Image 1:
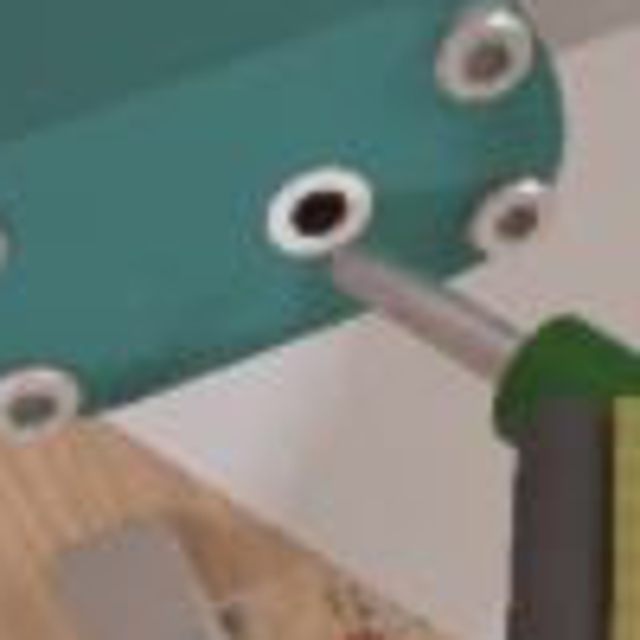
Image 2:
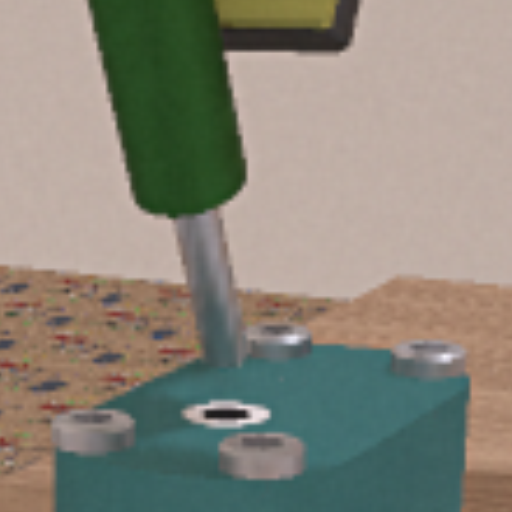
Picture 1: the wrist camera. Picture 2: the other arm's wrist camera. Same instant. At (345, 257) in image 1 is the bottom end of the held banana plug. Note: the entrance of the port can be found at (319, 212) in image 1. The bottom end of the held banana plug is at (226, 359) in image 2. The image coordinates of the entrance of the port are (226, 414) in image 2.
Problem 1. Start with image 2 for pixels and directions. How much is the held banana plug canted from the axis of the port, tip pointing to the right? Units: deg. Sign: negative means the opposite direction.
11
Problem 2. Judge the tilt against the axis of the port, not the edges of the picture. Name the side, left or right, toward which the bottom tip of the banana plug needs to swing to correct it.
left
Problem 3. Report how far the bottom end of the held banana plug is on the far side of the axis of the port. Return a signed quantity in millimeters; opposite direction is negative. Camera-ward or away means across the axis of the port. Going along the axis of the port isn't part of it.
-0.2
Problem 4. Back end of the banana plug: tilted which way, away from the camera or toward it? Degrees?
Toward the camera, 23°
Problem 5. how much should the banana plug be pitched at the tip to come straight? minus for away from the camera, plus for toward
+23°
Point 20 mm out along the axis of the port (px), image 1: (419, 411)
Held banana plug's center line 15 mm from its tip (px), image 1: (507, 358)
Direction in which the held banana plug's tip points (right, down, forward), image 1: [-0.77, -0.48, 0.43]
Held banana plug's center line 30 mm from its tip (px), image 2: (162, 53)
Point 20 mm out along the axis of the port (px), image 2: (232, 183)
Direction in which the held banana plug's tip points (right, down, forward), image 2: [0.25, 0.69, 0.68]
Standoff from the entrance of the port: 5.0 mm
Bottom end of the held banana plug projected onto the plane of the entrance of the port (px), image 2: (225, 415)
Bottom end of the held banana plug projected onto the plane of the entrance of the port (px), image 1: (322, 211)
